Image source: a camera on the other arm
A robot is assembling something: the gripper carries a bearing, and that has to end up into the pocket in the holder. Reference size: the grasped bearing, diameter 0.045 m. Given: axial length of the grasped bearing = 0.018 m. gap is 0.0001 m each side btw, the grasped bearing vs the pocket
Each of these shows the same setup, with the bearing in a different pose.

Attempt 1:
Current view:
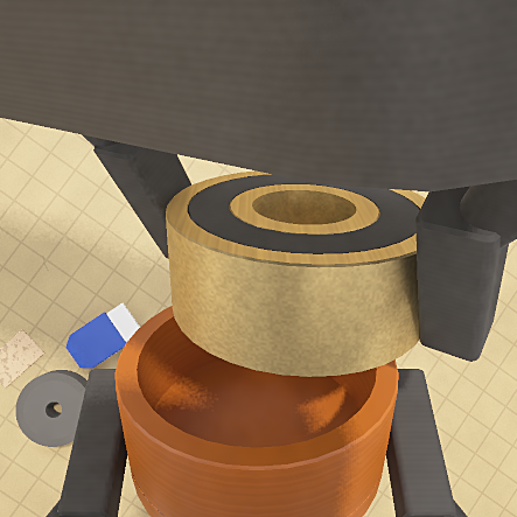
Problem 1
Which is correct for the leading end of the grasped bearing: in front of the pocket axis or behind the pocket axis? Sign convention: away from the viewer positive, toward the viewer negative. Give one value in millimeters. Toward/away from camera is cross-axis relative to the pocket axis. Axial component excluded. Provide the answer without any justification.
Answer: 1.1
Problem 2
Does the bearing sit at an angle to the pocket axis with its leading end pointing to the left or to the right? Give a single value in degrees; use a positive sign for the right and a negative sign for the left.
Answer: -1
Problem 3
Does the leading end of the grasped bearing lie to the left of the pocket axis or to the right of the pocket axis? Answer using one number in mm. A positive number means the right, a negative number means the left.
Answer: 7.4
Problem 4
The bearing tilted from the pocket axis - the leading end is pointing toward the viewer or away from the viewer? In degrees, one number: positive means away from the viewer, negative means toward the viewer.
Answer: -2
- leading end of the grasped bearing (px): (298, 298)
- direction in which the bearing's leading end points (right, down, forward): [-0.02, 0.88, 0.47]
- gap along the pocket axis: 12.6 mm

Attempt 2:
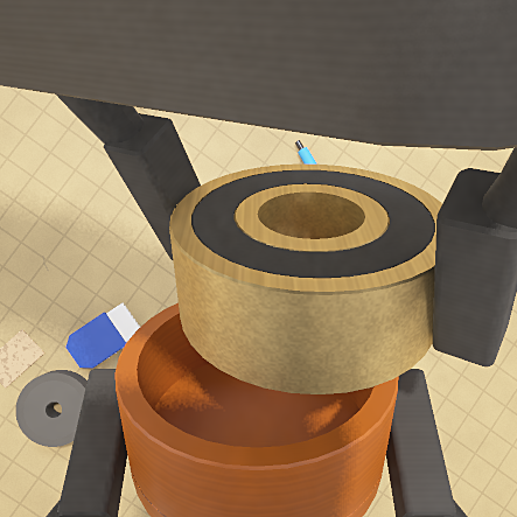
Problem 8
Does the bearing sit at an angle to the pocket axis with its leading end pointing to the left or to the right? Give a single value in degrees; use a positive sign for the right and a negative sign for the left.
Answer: 0
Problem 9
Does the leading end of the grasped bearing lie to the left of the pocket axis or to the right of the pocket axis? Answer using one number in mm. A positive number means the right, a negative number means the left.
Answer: 8.9
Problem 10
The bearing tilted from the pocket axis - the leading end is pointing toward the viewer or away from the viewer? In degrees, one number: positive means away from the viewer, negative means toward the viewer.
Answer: 3
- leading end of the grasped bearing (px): (306, 302)
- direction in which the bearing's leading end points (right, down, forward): [0.01, 0.83, 0.56]
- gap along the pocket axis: 12.4 mm

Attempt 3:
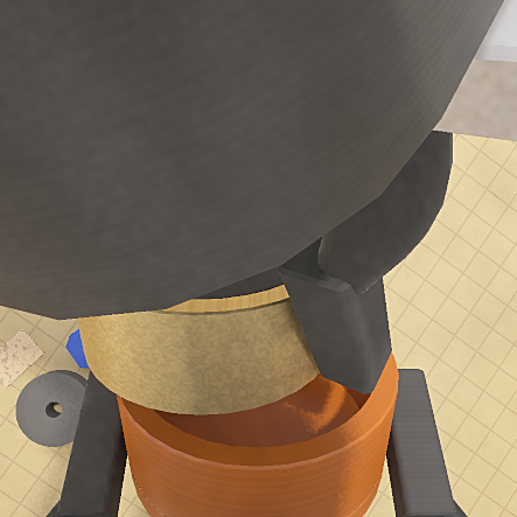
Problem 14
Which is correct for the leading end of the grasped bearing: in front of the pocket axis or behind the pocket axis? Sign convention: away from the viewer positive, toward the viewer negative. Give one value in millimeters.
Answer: -0.6
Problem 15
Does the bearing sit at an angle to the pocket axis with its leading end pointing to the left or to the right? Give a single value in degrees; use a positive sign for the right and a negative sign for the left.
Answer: 0
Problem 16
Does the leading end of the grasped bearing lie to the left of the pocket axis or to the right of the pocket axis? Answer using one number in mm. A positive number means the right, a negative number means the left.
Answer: -8.2
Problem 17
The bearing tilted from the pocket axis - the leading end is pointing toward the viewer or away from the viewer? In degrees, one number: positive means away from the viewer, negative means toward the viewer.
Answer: 0
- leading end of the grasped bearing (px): (211, 326)
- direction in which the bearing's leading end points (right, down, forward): [-0.01, 0.86, 0.51]
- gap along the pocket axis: 7.7 mm

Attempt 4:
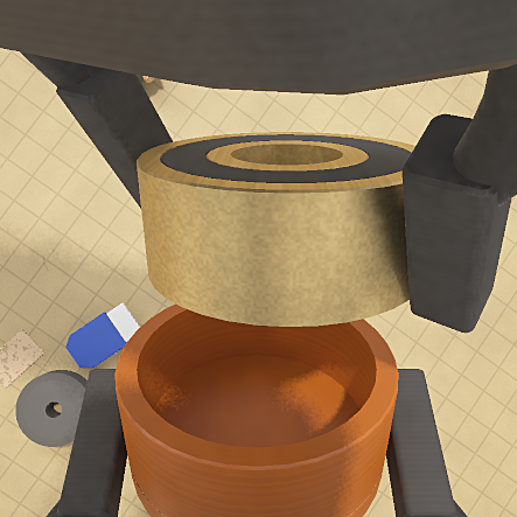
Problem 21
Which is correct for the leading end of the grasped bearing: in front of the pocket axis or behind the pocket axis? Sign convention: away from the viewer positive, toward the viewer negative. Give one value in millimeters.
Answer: -2.0
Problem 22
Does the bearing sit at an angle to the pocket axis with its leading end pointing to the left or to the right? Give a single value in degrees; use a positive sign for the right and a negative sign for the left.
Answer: 1
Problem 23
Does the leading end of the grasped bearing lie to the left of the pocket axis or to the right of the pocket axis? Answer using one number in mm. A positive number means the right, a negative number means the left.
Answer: 4.7
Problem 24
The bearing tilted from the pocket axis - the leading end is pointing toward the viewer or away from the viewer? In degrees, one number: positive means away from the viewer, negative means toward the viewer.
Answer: -5
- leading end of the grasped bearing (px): (284, 260)
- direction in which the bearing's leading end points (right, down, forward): [0.01, 0.91, 0.42]
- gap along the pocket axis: 21.8 mm

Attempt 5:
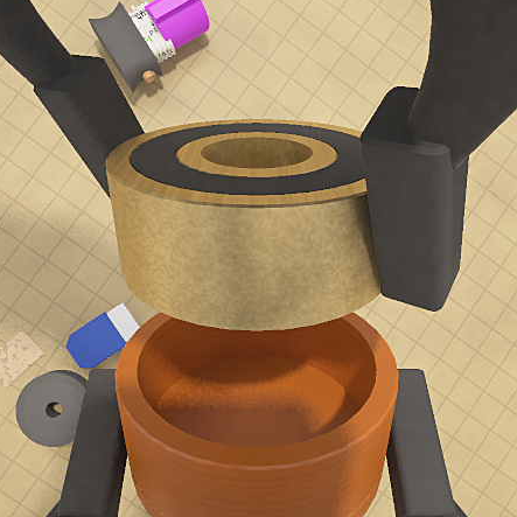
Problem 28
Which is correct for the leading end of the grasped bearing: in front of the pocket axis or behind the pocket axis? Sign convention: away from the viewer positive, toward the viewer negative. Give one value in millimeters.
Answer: 0.0
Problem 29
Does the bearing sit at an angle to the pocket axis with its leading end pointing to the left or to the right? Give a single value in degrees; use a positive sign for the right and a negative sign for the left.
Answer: 0
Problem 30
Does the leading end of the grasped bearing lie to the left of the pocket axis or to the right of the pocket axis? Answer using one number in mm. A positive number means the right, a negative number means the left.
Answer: 0.0
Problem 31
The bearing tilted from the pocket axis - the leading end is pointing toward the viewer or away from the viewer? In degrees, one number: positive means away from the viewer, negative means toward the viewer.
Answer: 0
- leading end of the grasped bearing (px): (256, 254)
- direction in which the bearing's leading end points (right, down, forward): [0.00, 0.86, 0.51]
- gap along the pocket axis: 21.9 mm

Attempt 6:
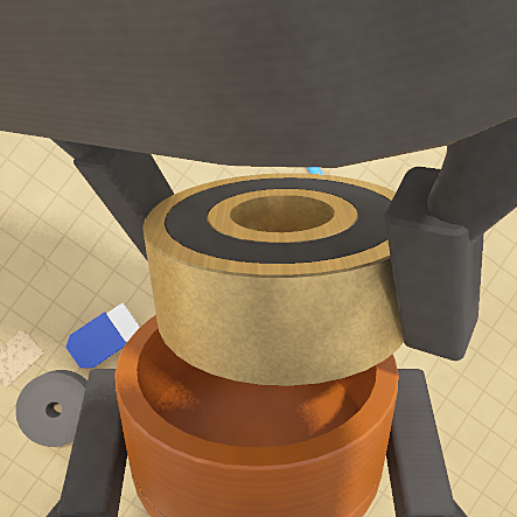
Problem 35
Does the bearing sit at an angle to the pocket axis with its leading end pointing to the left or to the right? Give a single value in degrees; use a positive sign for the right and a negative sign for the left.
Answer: 2
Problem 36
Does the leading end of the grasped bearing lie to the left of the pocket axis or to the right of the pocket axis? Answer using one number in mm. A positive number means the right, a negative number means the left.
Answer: 4.7
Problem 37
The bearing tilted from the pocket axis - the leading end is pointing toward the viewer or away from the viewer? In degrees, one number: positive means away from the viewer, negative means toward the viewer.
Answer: -2
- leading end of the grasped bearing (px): (283, 304)
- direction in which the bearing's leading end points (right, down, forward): [0.04, 0.87, 0.48]
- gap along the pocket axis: 11.9 mm

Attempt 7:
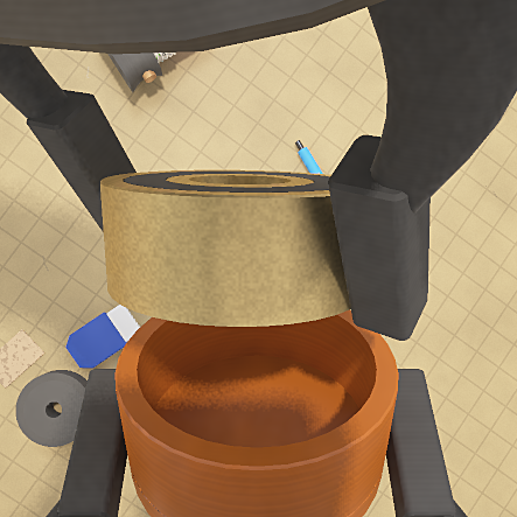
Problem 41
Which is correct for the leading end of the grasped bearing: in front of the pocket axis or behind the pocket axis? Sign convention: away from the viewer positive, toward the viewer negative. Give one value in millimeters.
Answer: 0.7
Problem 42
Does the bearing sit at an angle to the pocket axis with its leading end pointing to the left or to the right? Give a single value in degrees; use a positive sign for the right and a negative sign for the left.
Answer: -1
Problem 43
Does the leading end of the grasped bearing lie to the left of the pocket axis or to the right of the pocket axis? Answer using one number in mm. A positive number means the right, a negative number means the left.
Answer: -3.1
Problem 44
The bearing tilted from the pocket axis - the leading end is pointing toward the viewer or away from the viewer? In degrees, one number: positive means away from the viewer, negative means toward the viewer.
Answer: -14
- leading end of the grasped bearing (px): (239, 280)
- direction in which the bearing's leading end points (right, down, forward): [-0.02, 0.96, 0.29]
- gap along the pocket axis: 16.4 mm

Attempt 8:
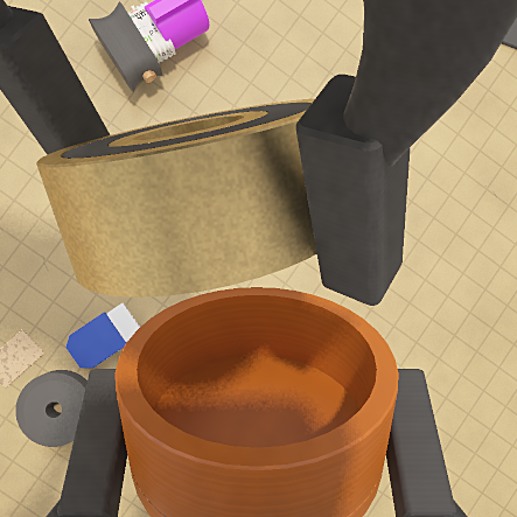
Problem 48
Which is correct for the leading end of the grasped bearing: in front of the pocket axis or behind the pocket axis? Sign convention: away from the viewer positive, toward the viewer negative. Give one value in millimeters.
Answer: -0.7
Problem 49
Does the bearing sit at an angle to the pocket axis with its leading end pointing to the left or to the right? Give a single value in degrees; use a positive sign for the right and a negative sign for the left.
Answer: 10
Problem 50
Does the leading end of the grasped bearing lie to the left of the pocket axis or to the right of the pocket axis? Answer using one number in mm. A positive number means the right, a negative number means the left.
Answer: -7.2
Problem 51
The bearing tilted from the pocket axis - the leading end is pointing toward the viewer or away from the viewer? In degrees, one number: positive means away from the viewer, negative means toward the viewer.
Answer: -8
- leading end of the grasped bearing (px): (213, 236)
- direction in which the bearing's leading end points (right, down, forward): [0.18, 0.90, 0.39]
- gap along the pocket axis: 25.7 mm
